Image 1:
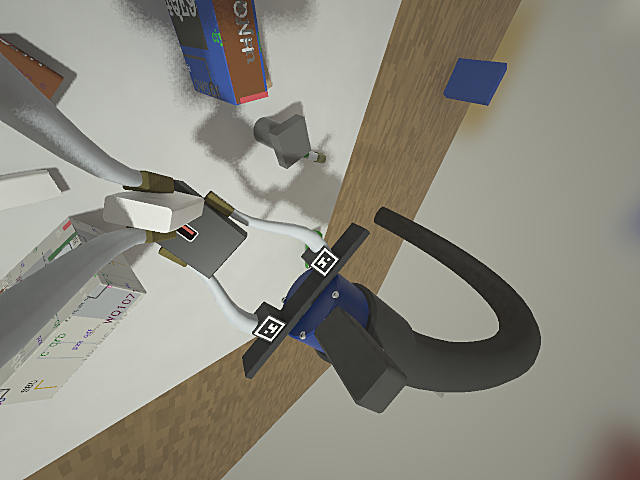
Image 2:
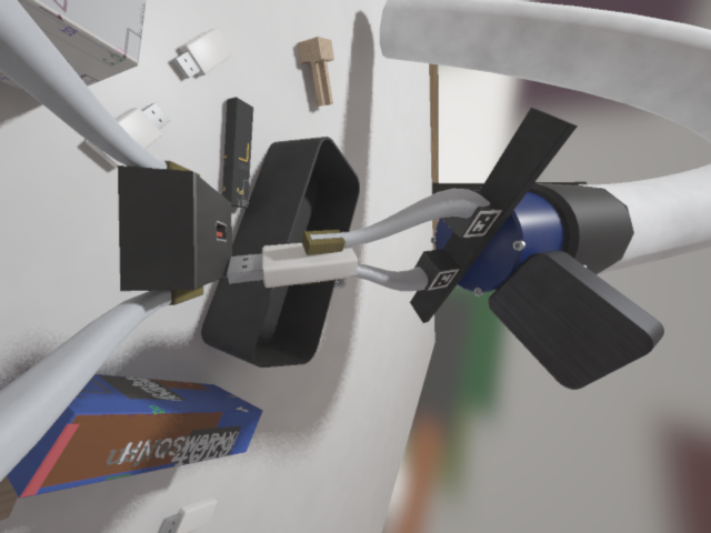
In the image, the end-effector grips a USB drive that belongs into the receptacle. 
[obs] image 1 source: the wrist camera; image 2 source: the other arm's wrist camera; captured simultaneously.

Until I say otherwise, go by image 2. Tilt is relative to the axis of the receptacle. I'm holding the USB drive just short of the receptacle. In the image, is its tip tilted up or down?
Down
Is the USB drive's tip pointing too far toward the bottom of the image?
Yes
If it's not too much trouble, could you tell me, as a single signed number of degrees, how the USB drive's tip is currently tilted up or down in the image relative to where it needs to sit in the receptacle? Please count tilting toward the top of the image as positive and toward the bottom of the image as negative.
-6°
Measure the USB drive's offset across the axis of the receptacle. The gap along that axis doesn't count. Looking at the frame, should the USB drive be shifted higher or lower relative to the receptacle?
Higher
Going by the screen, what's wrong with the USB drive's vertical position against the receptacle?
It's low
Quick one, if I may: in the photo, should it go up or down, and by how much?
Up, 13.6 mm
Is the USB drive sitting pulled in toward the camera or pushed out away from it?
Pushed out away from the camera, 6.7 mm.
